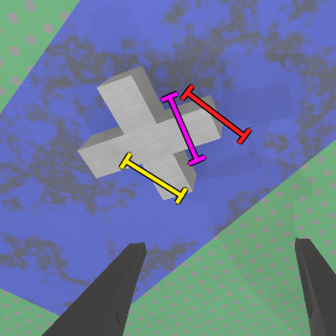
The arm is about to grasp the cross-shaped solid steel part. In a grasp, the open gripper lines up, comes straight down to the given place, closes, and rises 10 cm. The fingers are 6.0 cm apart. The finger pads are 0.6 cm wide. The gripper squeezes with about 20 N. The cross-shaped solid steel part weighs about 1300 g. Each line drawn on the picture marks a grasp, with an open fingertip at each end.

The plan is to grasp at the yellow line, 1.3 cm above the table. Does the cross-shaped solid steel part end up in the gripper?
No.
